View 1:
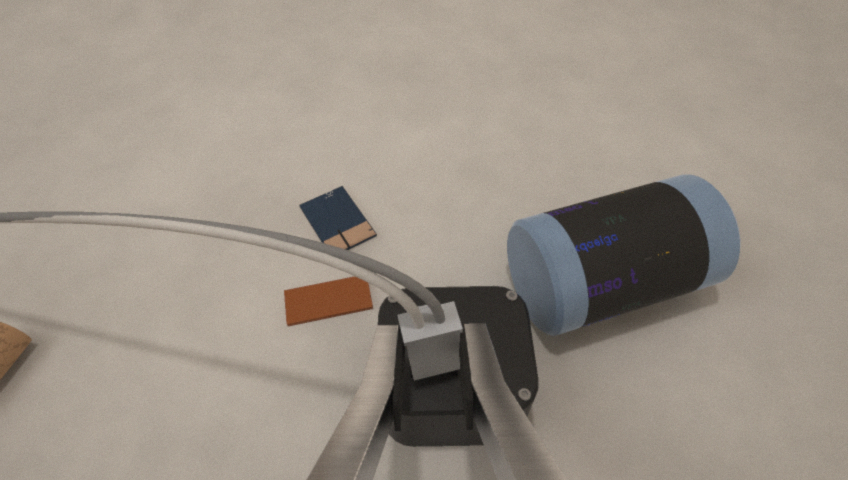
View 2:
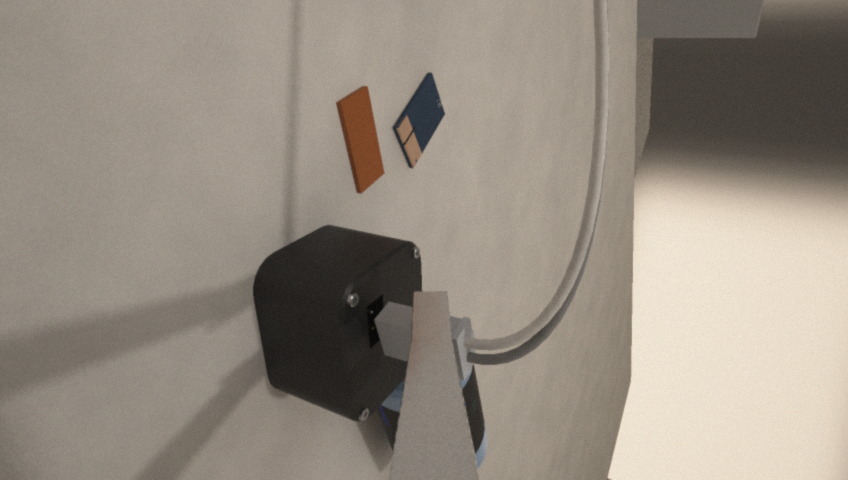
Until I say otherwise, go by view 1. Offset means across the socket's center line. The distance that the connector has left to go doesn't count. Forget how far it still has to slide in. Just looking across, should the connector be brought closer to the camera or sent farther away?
farther away

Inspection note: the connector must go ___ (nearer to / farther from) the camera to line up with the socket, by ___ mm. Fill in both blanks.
Farther from, 1.8 mm

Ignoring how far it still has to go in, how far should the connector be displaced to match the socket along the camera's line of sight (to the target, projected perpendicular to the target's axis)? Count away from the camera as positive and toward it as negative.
+1.8 mm

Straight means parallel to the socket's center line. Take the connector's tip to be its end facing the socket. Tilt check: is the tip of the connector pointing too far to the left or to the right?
right

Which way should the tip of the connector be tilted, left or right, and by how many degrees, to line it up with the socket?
Left, 2 degrees

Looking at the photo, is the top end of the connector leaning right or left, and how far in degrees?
Left, 2°

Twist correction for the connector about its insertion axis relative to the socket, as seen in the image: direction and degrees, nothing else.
clockwise 13°

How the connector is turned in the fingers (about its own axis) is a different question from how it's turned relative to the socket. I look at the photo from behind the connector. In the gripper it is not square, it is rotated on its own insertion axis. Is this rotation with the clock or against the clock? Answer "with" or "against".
against

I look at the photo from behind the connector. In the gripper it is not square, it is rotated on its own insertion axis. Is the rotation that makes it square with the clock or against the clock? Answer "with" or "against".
with

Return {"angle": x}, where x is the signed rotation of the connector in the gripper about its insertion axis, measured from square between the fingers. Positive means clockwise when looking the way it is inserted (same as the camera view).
{"angle": -13}
